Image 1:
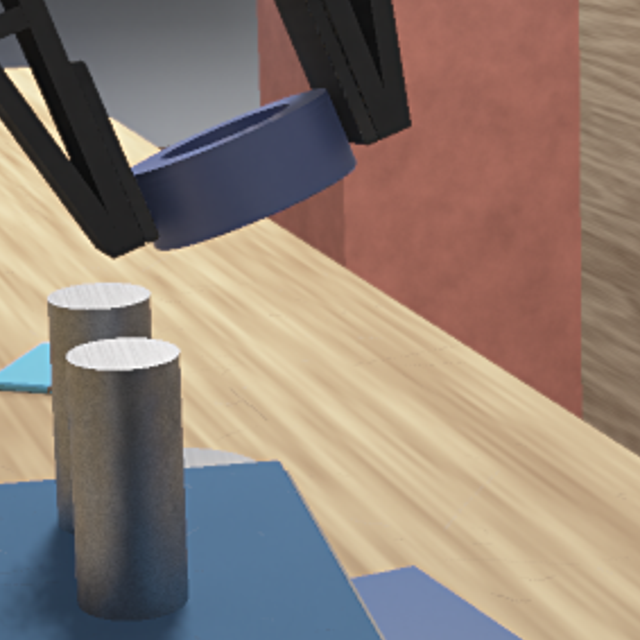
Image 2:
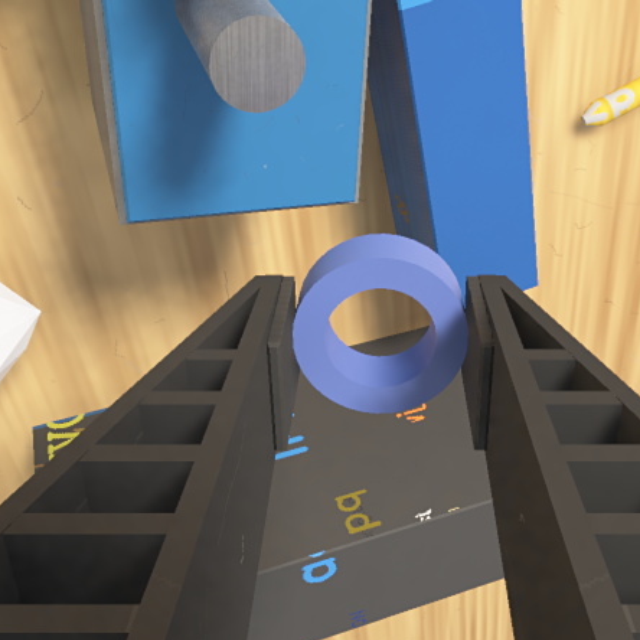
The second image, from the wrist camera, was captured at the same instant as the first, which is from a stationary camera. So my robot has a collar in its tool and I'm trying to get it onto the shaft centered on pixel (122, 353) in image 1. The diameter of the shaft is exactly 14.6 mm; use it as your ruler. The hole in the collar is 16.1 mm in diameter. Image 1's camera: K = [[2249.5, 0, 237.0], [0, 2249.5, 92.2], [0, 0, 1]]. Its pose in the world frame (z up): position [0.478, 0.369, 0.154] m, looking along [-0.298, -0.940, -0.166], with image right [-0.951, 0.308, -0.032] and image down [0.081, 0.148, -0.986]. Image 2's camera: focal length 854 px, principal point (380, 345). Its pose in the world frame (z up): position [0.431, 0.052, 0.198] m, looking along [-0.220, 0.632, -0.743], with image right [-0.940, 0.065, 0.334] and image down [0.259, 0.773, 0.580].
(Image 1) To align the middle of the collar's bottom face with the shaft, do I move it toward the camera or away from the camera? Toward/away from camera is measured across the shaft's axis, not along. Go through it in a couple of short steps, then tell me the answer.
Image 1: leading end at (256, 206), shaft at (122, 353)
Image 2: leading end at (380, 310), shaft at (258, 65)
Let g be the gap along the axis, d the offset away from image 1's camera, and s the offset to the right in image 1
s ≈ 16.8 mm
In image 1 it looks 15.9 mm out along the axis: 0.96 g + 0.28 d - 0.01 s = 15.9
In image 2 it looks 38.9 mm out along the axis: 0.38 g - 0.7 d + 0.61 s = 38.9
Solving: g = 24.8 mm, d = -27.5 mm
Answer: away

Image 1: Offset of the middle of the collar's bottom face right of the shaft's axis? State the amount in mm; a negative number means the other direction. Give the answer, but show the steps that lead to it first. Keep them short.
Leading end at (256, 206), shaft at (122, 353)
Gap along the axis ≈ 24.6 mm
Pushed straight on, it lands at (262, 414)
Its miss has a component of 137.4 px right
Scale that way ≈ 8.2 px/mm
Offset = 137.4 / 8.2 = 16.8 mm
Answer: +16.8

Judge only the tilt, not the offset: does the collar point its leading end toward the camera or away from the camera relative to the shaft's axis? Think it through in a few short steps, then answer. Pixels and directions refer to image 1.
If it were straight, the collar would be seen about 78° from end-on
It's seen about 83° from end-on
Its back end leans 83 - 78 = 5° away from the camera, so its leading end points toward the camera
Answer: toward
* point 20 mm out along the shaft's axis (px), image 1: (116, 200)
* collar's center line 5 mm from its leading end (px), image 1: (239, 166)
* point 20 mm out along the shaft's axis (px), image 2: (292, 116)
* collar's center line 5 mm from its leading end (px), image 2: (380, 325)
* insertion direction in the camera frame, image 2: [-0.33, -0.58, 0.74]
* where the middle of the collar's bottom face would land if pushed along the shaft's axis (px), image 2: (333, 232)
